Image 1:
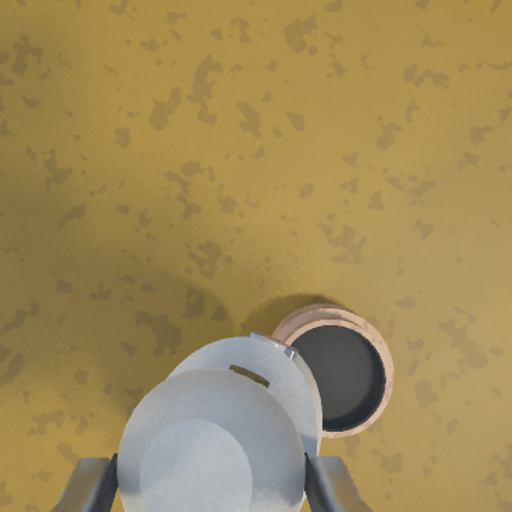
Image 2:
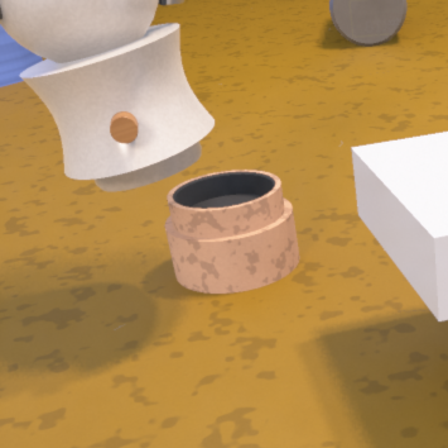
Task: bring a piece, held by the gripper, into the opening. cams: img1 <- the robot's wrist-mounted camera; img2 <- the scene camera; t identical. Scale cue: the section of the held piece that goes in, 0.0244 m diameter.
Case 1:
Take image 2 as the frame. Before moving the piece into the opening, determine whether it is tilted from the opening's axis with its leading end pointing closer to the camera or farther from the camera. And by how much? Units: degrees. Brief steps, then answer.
If it were straight, the piece would be seen about 73° from end-on
It's seen about 77° from end-on
Its rear end leans 77 - 73 = 4° farther from the camera, so its leading end points closer to the camera
=> closer, 4 deg
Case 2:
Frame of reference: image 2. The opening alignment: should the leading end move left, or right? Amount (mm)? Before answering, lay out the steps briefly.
Leading end at [151, 170], opening at [224, 189]
Gap along the axis ≈ 13.2 mm
Pushed straight in, it lands at [163, 224]
Its miss has a component of 66.4 px left
Scale that way ≈ 4.21 px/mm
Offset = 66.4 / 4.21 = 15.8 mm
=> right, 15.8 mm
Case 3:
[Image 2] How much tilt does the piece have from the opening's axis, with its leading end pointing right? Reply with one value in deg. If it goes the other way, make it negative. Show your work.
Leading end at [151, 170]
30 mm back along its center line: [95, 35]
If it were straight, that would be at [120, 31]
The difference has a component of 25.3 px left
At about 5.01 px/mm, that's 25.3 / 5.01 = 5.0 mm
Its rear end leans asin(5.0 / 30) = 10° that way, so its leading end points right
=> 10
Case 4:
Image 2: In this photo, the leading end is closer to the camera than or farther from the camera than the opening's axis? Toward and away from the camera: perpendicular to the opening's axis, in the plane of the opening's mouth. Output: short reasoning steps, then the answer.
Image 2: leading end at [151, 170], opening at [224, 189]
Image 1: leading end at [244, 432], opening at [332, 378]
Let g be the gap along the axis, d the offset away from image 2's camera, and s the offset to the right in image 2
s ≈ -15.8 mm
In image 2 it looks 6.6 mm out along the axis: 0.95 g + 0.33 d + 0.01 s = 6.6
In image 1 it looks -23.6 mm across the axis (right is positive): 0.77 d + 0.63 s = -23.6
Solving: g = 13.3 mm, d = -17.7 mm
=> closer
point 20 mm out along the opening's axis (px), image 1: [342, 396]
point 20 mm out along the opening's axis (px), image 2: [210, 111]
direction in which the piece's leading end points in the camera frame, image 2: [0.25, 0.86, 0.45]
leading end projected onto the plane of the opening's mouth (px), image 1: [246, 417]
